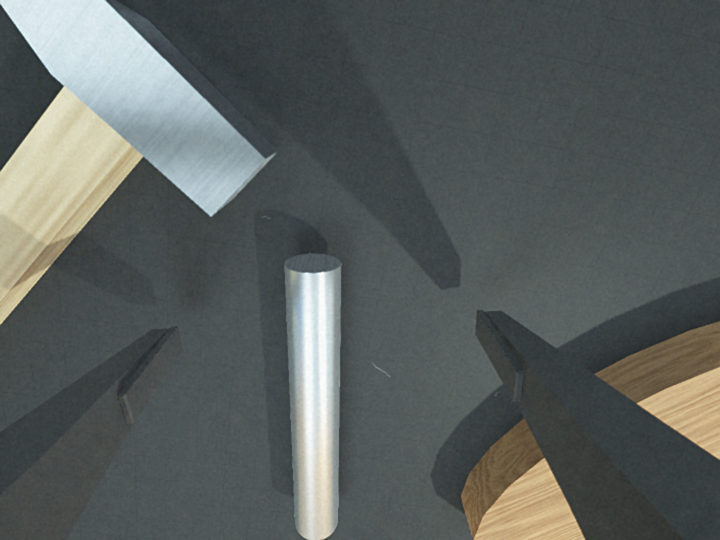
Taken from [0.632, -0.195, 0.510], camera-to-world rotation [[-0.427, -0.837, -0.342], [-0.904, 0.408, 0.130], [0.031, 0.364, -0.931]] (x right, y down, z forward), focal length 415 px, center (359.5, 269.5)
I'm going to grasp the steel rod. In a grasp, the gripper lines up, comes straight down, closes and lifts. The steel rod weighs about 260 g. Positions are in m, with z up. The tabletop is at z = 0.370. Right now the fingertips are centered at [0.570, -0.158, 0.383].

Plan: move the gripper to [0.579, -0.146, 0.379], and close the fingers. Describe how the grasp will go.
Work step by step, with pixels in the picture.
Open fingertips: [139, 323] and [428, 307]
Their height above the table: 0.009 m
Way in: clear.
The fingers overlap it by 0.010 m from their tips.
Width at the pads: 0.018 m
Once gripped, the pads press on it head-on.
Weight: about 260 g
Center of mass: [315, 408], 0.041 m horizontally from the middle of where it's gripped
The pads can hold that.
Answer: It's held firmly, and lifts cleanly.
